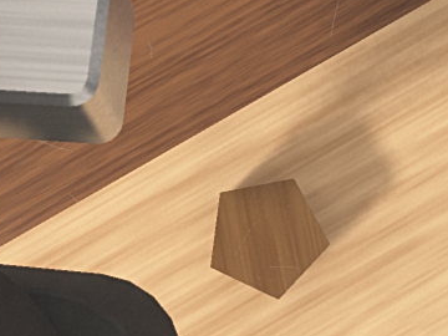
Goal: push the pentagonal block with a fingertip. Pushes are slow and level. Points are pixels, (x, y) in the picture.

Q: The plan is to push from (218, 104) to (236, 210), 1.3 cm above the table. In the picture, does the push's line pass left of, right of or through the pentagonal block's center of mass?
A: Left of it

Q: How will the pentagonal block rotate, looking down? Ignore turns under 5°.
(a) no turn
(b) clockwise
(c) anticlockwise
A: c
